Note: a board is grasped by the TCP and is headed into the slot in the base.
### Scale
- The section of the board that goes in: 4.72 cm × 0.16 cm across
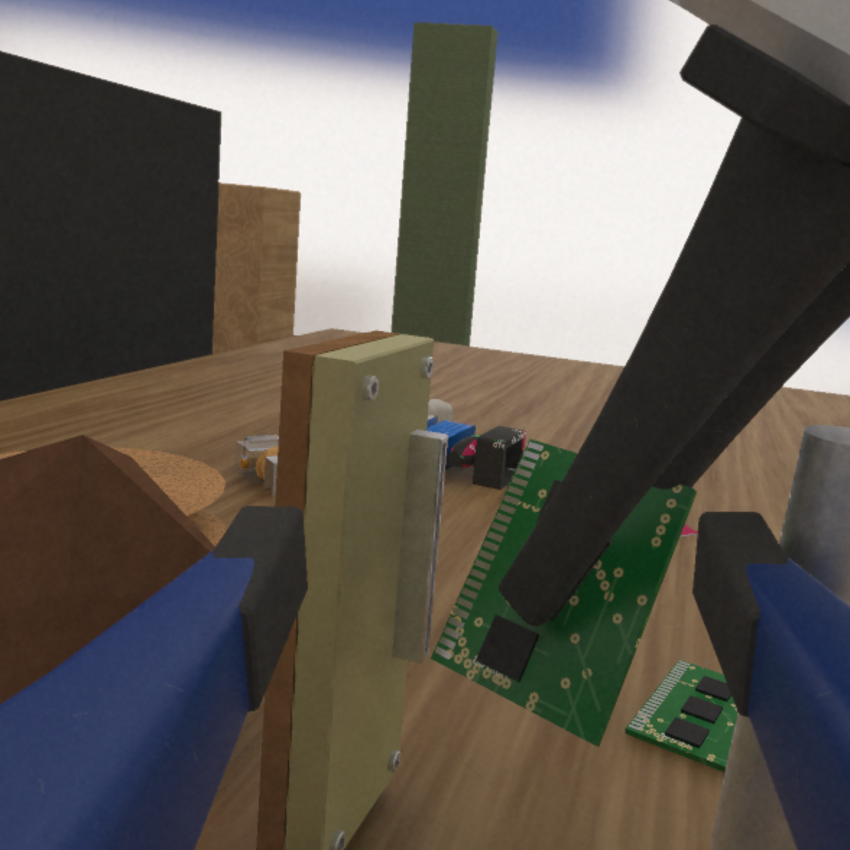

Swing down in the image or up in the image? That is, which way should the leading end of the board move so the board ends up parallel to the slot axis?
down

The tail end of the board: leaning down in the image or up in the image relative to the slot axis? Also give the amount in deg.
9 deg down

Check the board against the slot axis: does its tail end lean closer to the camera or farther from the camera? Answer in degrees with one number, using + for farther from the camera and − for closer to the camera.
-19

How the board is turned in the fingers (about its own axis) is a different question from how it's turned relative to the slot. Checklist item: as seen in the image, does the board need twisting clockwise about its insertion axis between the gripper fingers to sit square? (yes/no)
No

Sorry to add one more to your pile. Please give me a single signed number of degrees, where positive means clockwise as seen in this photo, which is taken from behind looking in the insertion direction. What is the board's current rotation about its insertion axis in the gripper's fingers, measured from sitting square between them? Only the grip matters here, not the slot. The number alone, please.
32

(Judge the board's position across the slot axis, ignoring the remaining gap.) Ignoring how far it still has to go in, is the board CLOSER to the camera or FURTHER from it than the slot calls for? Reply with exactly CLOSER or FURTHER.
CLOSER

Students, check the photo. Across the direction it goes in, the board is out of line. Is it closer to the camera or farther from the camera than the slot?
Closer

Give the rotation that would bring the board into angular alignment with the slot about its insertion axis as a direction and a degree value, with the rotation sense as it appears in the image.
anticlockwise 32 deg

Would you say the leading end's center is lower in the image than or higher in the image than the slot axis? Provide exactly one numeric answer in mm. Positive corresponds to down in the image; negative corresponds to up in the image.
-2.9

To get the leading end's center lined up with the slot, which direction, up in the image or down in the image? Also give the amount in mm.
2.9 mm down
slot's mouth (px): (435, 550)
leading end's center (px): (483, 545)
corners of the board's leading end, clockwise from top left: (528, 440), (531, 443), (435, 657), (430, 656)
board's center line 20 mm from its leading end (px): (566, 579)
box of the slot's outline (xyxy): [424, 442, 446, 655]
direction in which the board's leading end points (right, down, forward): [-0.80, -0.20, 0.57]
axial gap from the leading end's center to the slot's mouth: 12.5 mm
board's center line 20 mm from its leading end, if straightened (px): (581, 564)
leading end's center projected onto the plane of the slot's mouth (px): (425, 533)
